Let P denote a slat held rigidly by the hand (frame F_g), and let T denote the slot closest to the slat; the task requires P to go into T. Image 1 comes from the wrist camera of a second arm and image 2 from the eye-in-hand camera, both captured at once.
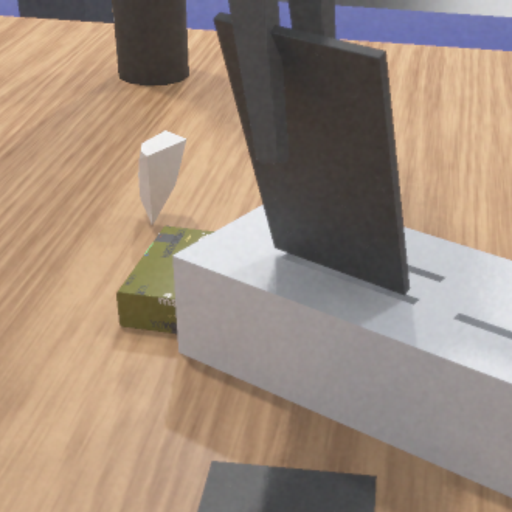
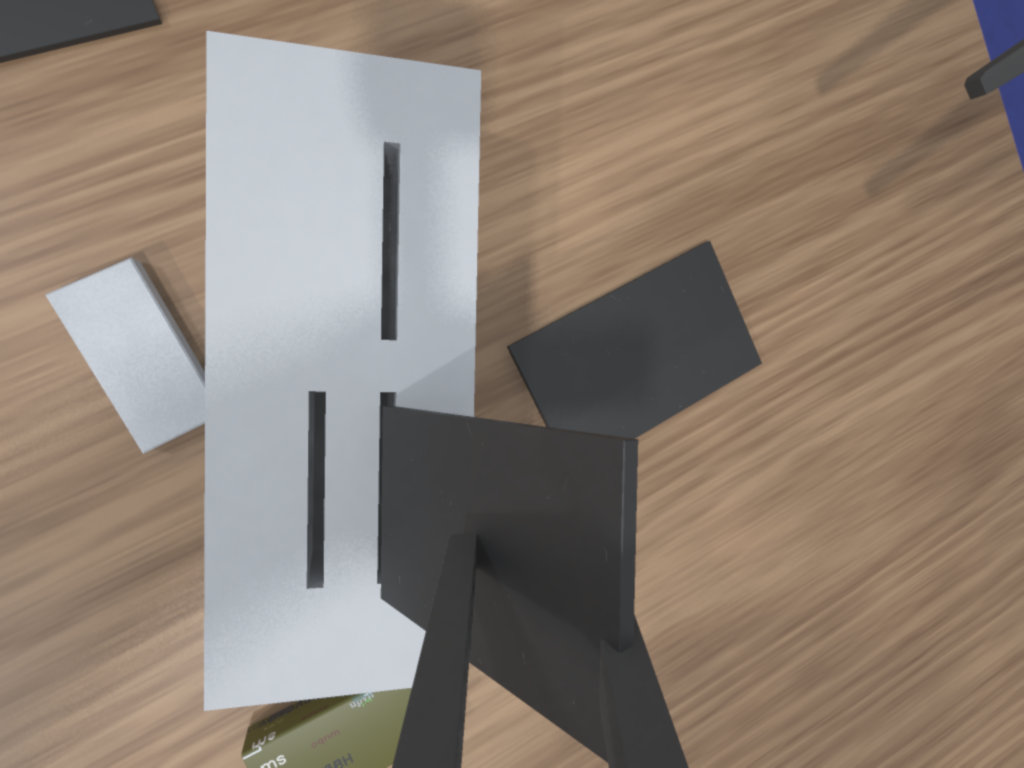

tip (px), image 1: (340,268)
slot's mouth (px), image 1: (347,277)
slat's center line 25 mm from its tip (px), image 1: (329,214)
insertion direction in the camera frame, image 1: [-0.03, 0.79, 0.61]
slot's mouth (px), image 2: (386,488)
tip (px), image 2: (387,502)
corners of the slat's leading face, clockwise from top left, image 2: (382,406), (394,405), (391,595), (380,598)
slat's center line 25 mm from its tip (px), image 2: (431,520)
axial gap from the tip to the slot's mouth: 3 mm
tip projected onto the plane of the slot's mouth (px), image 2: (386,499)
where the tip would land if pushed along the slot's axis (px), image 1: (339,274)

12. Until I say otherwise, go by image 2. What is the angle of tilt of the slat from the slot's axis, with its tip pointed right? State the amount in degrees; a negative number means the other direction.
-21

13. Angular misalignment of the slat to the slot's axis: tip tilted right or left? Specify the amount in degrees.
21 degrees left

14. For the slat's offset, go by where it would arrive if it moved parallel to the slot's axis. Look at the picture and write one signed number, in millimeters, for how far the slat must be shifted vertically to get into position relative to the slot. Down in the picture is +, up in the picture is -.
-3 mm

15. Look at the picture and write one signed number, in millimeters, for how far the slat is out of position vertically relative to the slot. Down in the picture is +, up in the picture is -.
+3 mm

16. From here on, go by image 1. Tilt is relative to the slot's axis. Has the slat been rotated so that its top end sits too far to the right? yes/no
no

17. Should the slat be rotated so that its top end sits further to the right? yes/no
yes

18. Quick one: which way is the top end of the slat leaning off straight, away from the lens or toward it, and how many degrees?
Toward the lens, 19°

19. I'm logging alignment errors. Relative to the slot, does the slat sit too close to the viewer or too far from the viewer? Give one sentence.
It sits too far from the viewer.

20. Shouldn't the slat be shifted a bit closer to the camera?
Yes
